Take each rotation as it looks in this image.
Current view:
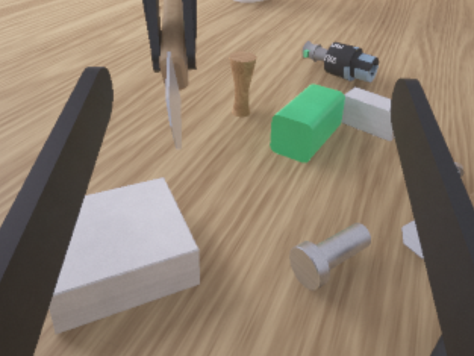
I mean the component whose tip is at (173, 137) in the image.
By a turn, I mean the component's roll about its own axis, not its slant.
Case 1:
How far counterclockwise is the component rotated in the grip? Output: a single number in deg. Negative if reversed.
5
